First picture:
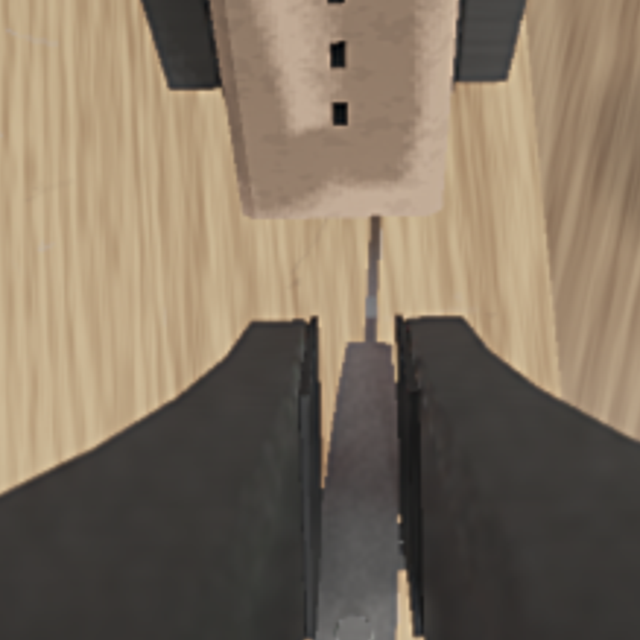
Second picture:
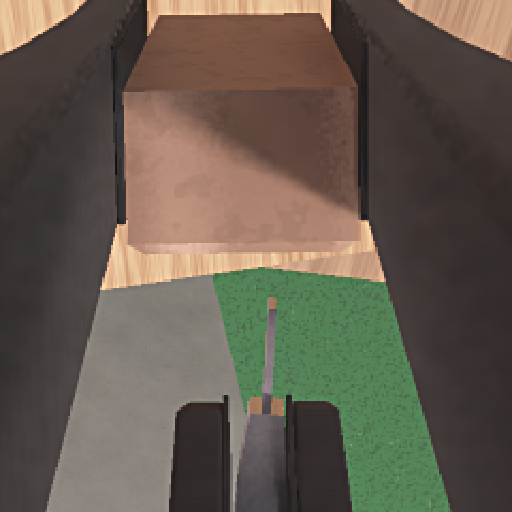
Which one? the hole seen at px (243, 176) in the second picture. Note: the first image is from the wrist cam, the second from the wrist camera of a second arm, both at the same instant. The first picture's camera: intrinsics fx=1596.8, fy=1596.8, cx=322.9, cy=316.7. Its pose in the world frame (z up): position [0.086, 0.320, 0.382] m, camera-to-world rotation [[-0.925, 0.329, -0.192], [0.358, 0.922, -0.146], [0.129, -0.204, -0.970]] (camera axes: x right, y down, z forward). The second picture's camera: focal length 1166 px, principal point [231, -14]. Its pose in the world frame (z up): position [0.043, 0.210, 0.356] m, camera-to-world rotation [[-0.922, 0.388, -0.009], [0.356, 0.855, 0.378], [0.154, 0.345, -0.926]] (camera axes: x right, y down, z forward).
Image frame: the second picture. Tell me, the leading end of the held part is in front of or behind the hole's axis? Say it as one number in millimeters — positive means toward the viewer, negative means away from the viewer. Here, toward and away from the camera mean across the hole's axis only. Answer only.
3.4

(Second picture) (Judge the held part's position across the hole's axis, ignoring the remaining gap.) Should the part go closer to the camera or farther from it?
Farther

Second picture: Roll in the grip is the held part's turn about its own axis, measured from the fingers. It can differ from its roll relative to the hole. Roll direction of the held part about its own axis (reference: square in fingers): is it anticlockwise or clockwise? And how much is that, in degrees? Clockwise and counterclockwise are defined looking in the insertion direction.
Can't tell exactly from this view: probably between 16.0° clockwise and 15.0° anticlockwise. A closer look or another angle would help.

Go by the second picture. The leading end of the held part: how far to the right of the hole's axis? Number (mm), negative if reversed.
3.1

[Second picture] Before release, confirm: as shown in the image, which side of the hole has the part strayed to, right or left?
Right

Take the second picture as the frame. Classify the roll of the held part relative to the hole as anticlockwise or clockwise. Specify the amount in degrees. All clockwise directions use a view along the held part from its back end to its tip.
Hard to tell from this view: somewhere between 3.0° clockwise and 28.0° anticlockwise. A closer look or another angle would help.

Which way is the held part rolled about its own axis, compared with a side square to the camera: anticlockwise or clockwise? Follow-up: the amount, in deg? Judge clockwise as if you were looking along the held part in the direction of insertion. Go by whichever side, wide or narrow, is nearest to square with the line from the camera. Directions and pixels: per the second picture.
Unclear from this view: probably between 27.0° clockwise and 5.0° anticlockwise. I'd look again from closer, or from another side.
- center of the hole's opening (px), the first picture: [339, 114]
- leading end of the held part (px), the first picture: [376, 224]
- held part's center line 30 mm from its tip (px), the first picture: [360, 547]
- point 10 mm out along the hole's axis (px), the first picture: [341, 205]
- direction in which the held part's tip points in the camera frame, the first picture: [0.06, -0.90, 0.42]
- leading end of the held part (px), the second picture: [272, 303]
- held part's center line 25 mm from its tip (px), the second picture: [260, 506]
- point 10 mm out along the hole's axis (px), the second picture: [244, 259]
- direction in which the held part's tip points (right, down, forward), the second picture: [0.05, -0.99, -0.12]
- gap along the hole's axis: 14.0 mm
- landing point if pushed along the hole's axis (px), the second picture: [270, 184]
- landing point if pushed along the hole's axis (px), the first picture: [372, 93]

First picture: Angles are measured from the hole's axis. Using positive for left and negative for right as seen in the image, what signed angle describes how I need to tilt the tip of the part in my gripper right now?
4.0°

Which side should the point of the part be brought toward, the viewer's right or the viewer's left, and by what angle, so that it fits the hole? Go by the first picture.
The viewer's left, 4.0°
